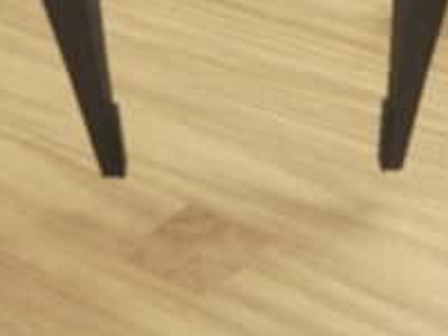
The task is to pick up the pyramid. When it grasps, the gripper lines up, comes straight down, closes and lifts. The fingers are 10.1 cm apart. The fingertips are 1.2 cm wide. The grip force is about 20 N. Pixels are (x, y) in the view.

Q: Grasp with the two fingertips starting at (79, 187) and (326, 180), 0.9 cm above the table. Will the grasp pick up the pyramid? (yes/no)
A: no
